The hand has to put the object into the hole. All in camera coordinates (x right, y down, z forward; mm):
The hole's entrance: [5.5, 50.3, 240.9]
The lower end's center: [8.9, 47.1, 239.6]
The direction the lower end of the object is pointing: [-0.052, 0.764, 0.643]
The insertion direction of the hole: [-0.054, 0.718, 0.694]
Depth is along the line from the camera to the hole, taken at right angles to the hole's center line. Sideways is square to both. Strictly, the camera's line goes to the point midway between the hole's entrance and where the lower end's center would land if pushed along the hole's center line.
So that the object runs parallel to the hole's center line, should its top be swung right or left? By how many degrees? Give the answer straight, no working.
1° right

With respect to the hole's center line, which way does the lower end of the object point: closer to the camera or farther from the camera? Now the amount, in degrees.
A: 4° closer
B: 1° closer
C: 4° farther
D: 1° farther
A

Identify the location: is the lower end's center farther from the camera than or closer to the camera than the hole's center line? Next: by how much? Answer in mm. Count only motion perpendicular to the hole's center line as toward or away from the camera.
1.8 mm farther

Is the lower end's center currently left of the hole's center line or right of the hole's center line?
right
